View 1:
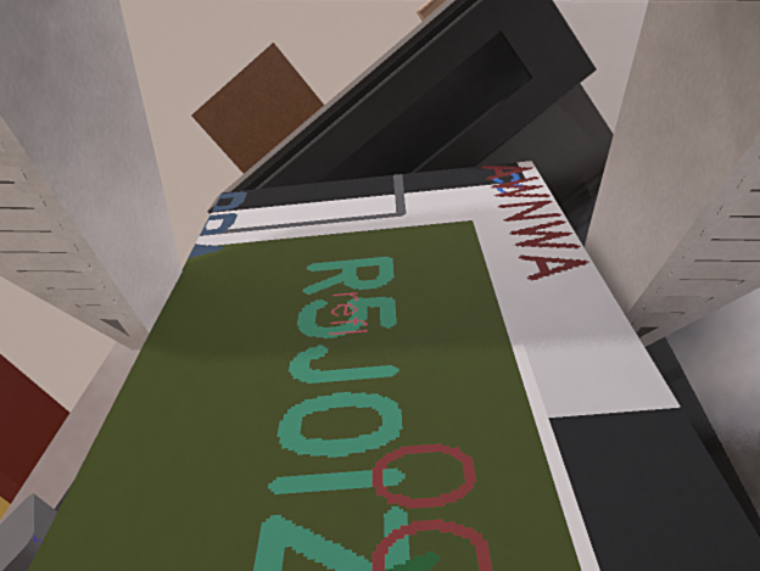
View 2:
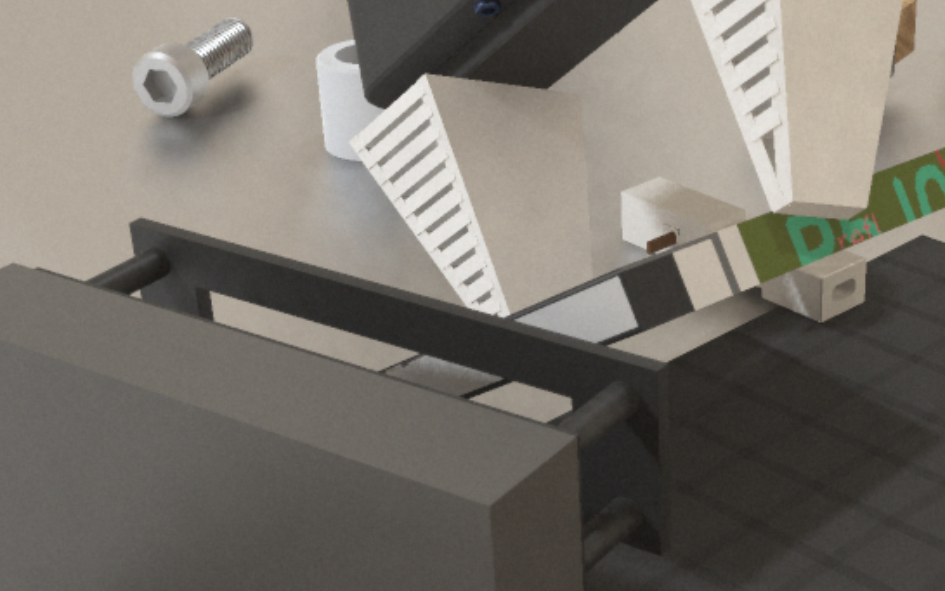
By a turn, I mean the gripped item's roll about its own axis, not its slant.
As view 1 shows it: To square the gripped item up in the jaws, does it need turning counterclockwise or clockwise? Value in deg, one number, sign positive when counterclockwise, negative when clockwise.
-6.5

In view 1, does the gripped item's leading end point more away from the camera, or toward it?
away

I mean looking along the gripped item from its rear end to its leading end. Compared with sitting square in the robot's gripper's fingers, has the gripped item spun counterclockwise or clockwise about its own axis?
counterclockwise
